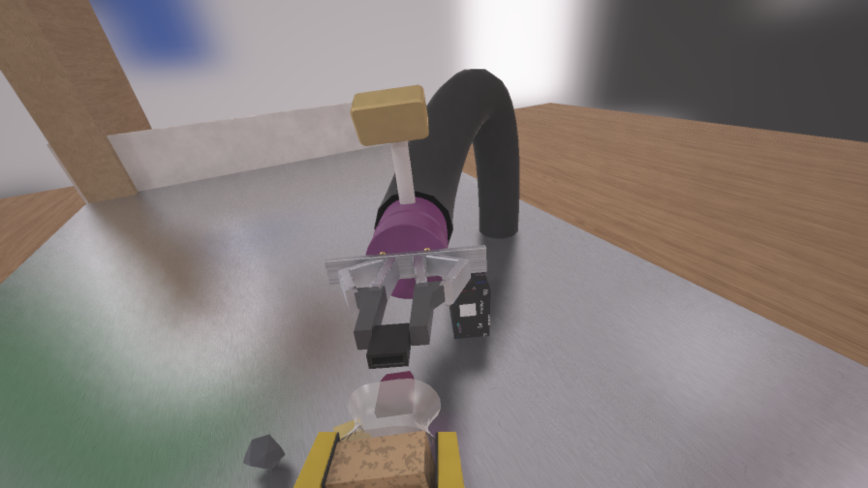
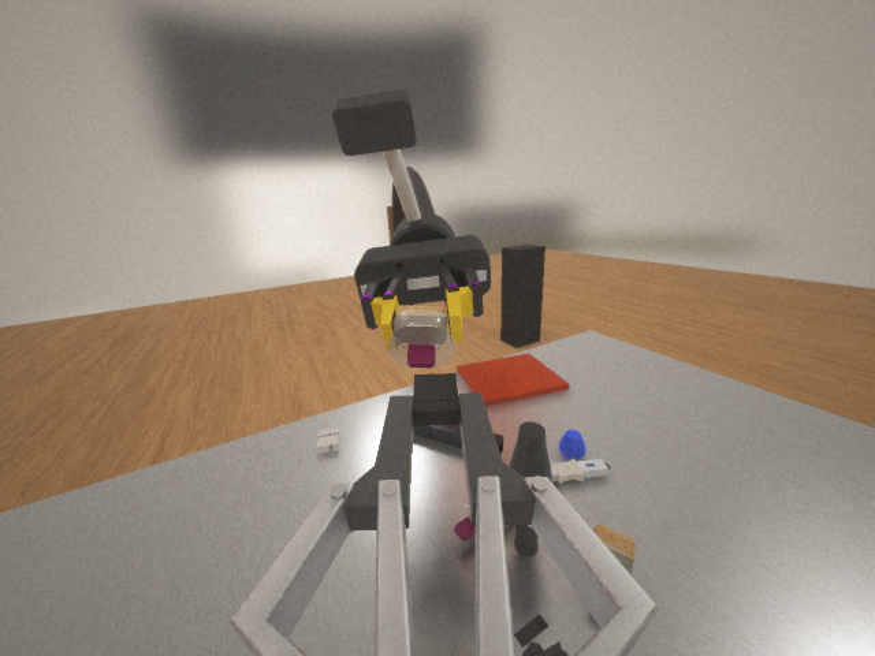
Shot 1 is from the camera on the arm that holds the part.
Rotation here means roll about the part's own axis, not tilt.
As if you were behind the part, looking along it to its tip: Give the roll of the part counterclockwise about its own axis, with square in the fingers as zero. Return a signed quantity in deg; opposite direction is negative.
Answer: 10.5

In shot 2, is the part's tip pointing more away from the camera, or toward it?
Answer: toward

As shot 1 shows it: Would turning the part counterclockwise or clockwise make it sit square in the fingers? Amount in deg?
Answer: clockwise, 10.5°
